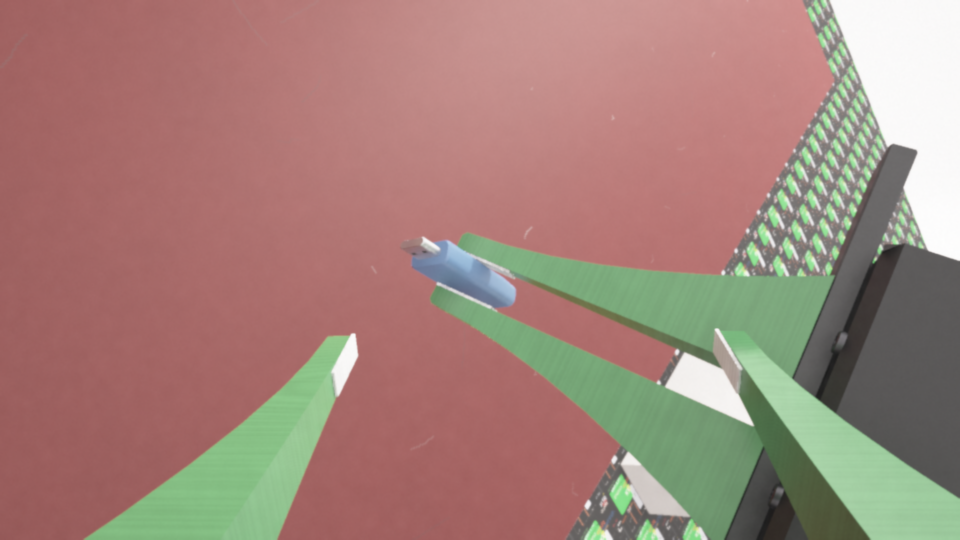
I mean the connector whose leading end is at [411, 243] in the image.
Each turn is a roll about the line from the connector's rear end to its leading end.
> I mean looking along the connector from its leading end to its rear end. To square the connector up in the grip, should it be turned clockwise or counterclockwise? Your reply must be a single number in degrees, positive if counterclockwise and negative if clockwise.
-23
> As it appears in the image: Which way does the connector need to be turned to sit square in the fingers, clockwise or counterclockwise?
Clockwise
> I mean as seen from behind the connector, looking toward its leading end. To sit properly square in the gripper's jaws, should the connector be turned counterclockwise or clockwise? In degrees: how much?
Counterclockwise, 23°
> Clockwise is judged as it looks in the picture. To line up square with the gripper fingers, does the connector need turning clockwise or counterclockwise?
Clockwise
